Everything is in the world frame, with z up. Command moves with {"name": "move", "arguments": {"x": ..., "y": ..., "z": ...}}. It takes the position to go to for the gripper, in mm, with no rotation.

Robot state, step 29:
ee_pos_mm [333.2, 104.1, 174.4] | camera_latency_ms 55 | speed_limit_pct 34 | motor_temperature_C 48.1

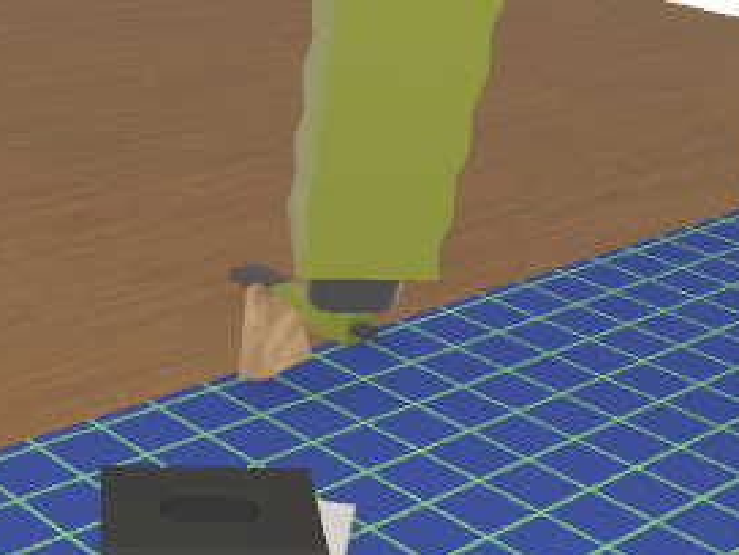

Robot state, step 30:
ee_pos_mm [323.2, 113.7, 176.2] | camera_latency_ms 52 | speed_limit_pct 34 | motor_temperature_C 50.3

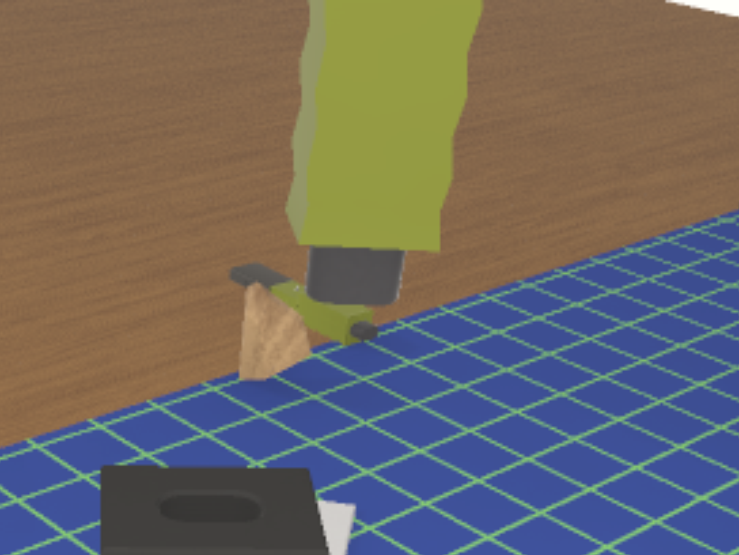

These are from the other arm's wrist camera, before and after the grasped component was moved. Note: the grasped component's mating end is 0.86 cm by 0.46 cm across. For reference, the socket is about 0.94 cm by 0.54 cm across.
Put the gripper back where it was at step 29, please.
{"name": "move", "arguments": {"x": 333.2, "y": 104.1, "z": 174.4}}

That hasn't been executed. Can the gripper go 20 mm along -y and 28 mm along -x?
{"name": "move", "arguments": {"x": 295.2, "y": 93.7, "z": 176.2}}
